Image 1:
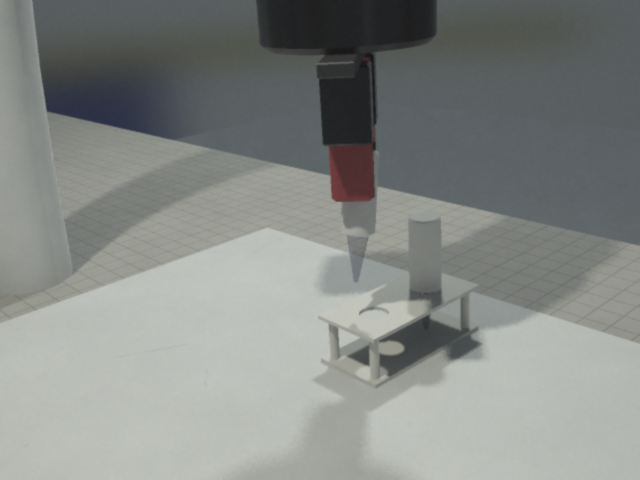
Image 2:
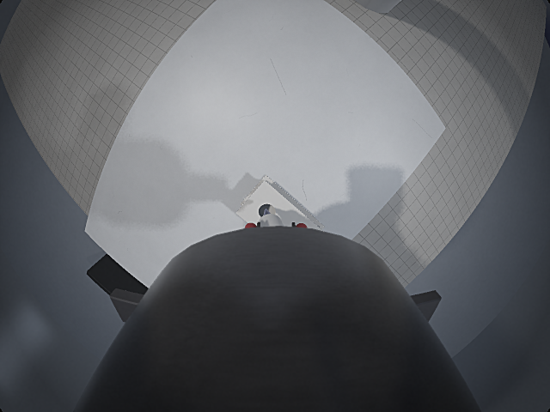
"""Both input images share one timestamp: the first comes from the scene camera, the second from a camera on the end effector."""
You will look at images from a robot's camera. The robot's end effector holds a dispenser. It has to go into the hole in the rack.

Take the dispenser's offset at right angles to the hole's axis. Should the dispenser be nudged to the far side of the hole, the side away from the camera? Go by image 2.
Yes

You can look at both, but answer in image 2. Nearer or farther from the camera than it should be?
nearer

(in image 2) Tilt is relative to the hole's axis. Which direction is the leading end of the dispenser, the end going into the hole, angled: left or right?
left

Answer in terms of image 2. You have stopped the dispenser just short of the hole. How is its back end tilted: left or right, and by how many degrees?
Right, 9°

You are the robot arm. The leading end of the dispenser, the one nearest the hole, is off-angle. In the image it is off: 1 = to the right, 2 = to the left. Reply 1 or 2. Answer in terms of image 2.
2

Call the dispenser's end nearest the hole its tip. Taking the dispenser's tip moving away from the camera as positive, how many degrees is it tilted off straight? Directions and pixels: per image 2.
-3°

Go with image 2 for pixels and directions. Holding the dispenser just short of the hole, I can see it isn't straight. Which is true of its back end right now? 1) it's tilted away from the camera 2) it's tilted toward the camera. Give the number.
1

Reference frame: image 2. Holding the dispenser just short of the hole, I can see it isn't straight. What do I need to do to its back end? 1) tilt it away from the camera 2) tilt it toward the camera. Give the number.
2
